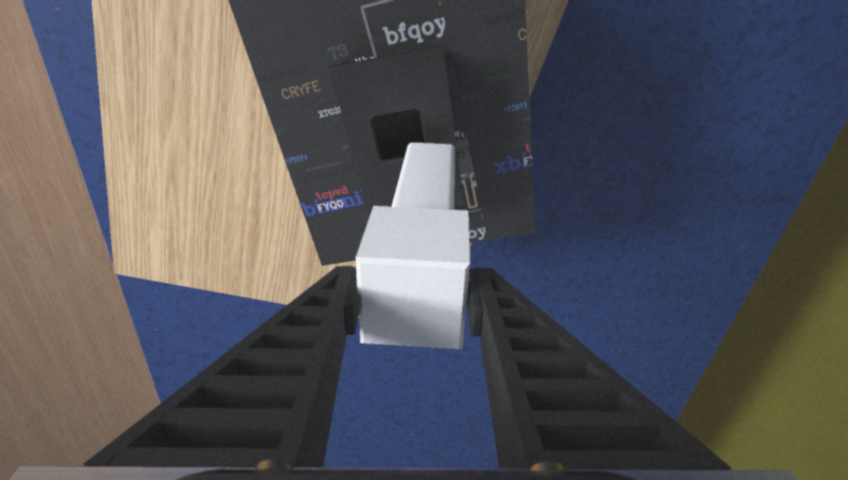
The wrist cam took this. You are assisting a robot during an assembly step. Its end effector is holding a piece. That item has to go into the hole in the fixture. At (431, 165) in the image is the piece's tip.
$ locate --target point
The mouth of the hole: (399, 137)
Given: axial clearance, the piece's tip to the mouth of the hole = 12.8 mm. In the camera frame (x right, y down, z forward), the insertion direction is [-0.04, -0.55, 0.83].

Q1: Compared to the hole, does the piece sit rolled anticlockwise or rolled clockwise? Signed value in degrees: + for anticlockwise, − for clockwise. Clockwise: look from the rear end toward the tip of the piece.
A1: -11

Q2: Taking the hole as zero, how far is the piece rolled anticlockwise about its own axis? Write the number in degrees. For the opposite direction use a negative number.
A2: -11

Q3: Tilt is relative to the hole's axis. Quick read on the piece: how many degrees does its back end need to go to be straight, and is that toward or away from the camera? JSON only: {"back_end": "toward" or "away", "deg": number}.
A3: {"back_end": "away", "deg": 4}

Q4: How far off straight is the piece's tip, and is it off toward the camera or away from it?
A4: 4°, away from the camera

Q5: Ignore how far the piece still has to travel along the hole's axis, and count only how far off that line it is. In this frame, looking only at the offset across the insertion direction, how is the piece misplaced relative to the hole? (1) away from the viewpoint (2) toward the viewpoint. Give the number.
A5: 1

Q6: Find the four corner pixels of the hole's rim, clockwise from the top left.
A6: (371, 118), (419, 110), (426, 154), (381, 162)

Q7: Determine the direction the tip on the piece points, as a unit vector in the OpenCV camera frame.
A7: [0.06, -0.50, 0.86]

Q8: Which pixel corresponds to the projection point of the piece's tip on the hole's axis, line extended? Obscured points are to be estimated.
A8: (399, 149)

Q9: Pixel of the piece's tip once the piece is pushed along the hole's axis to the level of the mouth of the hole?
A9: (429, 152)

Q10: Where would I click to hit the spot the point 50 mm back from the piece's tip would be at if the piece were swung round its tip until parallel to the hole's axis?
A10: (438, 230)
